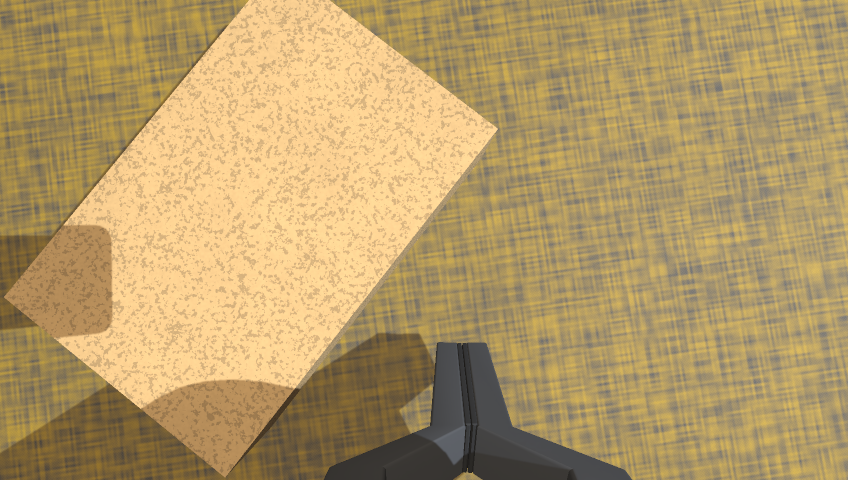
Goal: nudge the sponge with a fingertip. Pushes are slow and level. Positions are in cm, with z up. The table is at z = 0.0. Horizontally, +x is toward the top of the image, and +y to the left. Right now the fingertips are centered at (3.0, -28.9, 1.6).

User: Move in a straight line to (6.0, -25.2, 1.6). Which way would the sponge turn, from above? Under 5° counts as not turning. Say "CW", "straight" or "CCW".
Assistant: straight

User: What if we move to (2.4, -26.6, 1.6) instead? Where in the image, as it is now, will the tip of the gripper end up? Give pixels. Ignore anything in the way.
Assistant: (374, 389)
